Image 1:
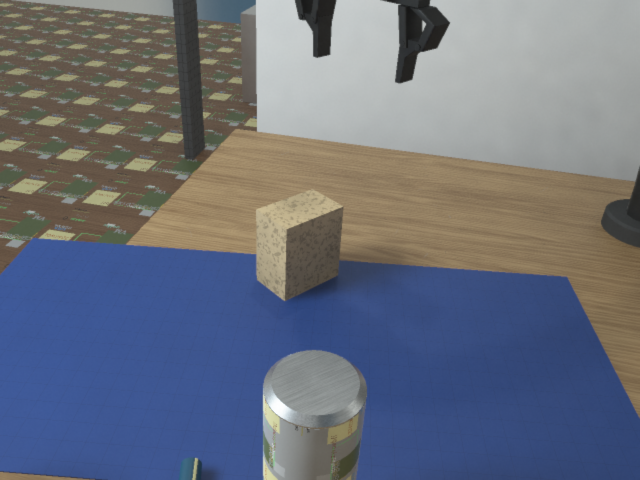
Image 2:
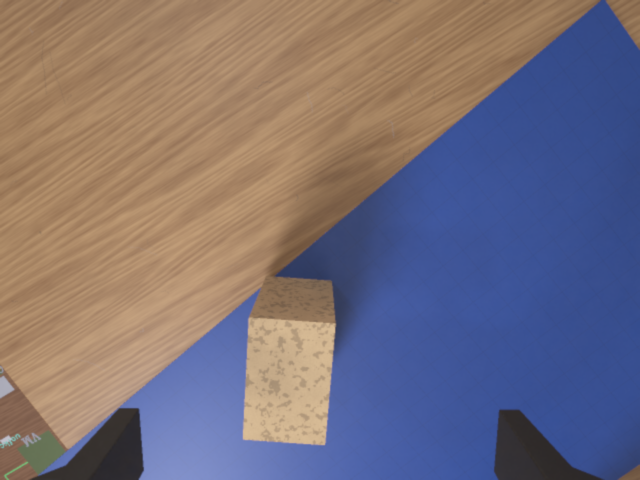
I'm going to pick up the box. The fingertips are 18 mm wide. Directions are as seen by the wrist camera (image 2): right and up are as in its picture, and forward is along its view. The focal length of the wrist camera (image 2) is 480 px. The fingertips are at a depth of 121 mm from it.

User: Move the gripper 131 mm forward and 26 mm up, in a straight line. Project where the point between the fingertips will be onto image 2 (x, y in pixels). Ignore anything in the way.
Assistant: (319, 287)

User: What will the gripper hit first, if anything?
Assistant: Nothing

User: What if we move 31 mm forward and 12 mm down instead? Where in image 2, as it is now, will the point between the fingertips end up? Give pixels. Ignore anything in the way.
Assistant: (319, 437)

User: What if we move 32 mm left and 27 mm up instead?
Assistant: (190, 334)

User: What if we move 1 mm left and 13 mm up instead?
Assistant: (316, 389)
